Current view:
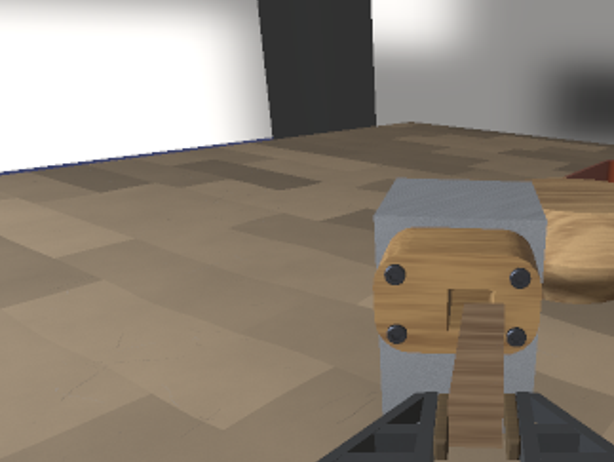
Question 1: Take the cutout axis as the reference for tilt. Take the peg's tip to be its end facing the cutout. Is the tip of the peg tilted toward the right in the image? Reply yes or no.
yes
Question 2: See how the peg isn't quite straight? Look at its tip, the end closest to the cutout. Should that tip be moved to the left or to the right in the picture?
Left
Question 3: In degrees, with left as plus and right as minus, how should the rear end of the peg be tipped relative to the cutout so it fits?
-2.7°
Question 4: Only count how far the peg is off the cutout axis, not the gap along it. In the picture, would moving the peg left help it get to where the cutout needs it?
Yes
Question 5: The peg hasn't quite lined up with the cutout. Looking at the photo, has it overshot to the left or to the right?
It has overshot to the right.
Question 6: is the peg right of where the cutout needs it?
yes
